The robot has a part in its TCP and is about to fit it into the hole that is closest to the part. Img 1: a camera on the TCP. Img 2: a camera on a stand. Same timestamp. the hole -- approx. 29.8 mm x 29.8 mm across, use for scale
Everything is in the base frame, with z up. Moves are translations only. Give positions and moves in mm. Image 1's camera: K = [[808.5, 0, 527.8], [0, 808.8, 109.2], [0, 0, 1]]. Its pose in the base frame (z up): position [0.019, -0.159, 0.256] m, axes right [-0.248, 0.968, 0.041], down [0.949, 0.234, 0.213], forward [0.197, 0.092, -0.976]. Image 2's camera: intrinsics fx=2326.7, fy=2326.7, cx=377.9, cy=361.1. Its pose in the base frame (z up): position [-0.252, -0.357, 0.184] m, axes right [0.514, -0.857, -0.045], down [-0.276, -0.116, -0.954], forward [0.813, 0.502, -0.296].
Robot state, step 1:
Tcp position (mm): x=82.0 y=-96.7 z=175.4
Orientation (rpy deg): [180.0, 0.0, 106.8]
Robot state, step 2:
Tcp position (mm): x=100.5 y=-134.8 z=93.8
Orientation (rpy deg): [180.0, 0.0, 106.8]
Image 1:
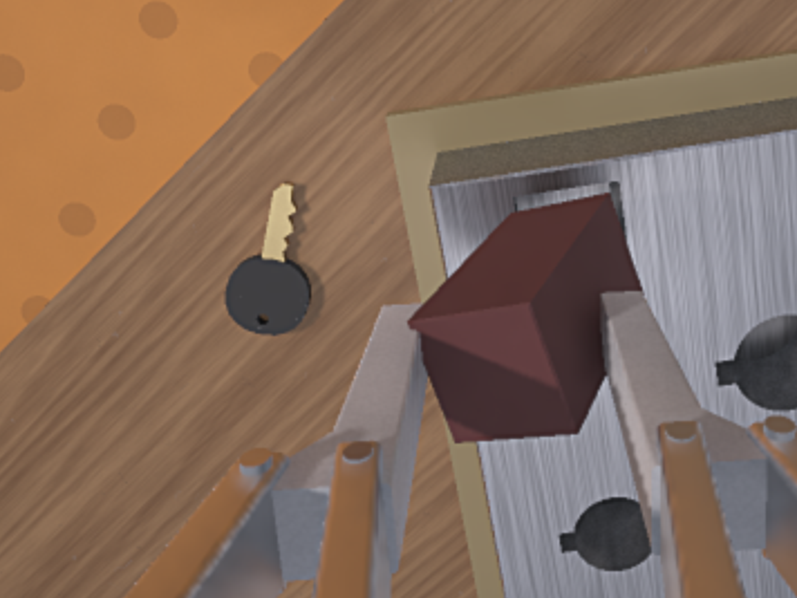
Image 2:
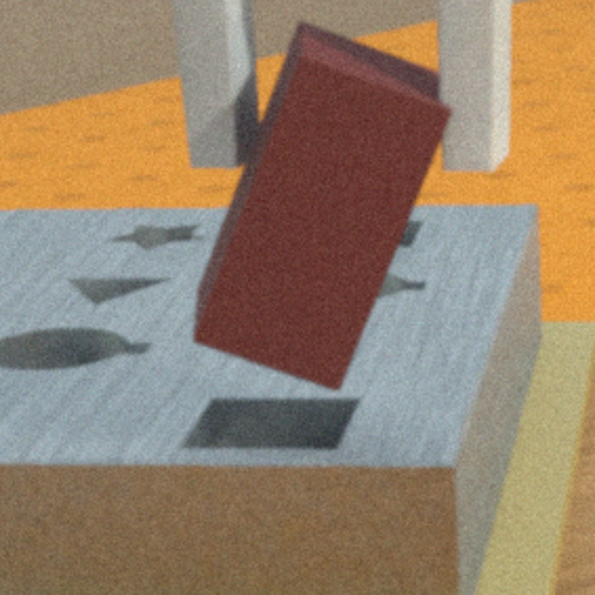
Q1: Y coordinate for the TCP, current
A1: -134.8

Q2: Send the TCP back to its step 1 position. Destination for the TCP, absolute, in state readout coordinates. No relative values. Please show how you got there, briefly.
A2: Now at x=100.5 y=-134.8 z=93.8
Move by x=-18.5 y=38.1 z=81.6
x: 100.5 - 18.5 = 82.0
y: -134.8 + 38.1 = -96.7
z: 93.8 + 81.6 = 175.4
Answer: x=82.0 y=-96.7 z=175.4
